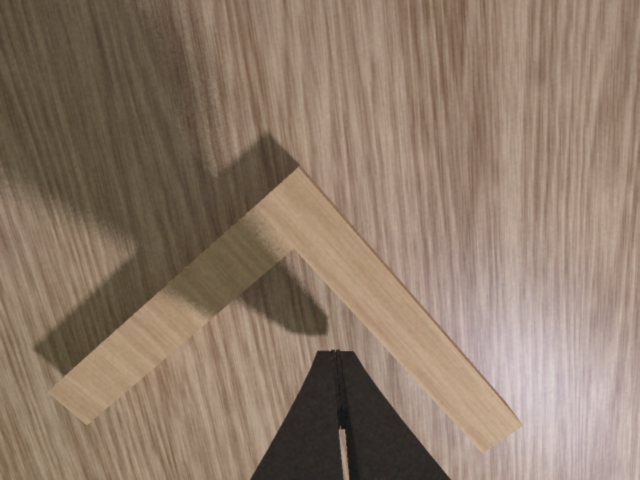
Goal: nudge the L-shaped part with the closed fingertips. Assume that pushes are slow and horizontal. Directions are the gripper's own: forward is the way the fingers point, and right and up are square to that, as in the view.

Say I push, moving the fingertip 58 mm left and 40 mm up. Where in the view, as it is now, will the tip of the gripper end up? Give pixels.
(183, 256)

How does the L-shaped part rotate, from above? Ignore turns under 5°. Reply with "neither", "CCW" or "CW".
neither

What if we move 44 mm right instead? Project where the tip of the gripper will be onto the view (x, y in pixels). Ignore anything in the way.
(445, 360)

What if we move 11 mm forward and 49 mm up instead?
(338, 231)

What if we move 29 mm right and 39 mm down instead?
(400, 442)

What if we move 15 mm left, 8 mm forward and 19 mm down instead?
(296, 386)

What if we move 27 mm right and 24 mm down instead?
(398, 412)
